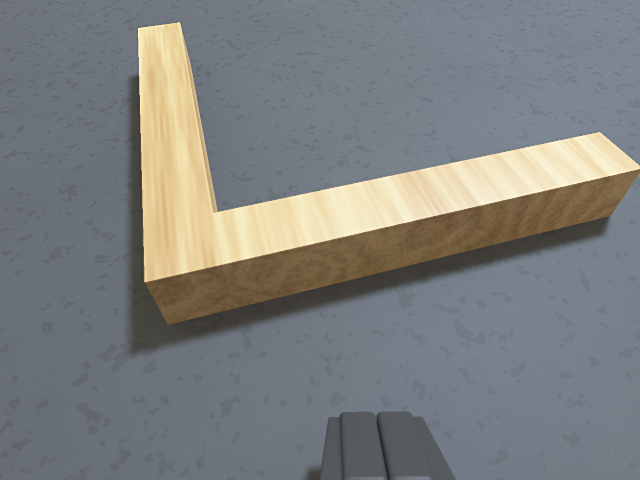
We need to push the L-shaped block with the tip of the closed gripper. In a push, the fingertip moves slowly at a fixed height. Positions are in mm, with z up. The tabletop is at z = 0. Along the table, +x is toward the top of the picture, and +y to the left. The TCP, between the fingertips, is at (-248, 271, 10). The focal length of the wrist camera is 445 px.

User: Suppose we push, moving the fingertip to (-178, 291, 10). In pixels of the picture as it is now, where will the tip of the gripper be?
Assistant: (298, 216)

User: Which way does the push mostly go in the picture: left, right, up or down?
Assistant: up

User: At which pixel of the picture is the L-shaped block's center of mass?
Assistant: (279, 168)

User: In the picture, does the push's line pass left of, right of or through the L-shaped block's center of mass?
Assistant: Through it

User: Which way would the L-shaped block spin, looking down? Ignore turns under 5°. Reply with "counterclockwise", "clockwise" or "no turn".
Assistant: no turn

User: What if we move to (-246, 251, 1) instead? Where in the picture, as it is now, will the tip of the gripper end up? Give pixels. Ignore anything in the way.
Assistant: (458, 443)

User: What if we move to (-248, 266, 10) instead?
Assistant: (400, 437)

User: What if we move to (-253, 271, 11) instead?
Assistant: (377, 464)

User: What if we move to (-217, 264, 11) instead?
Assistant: (394, 316)
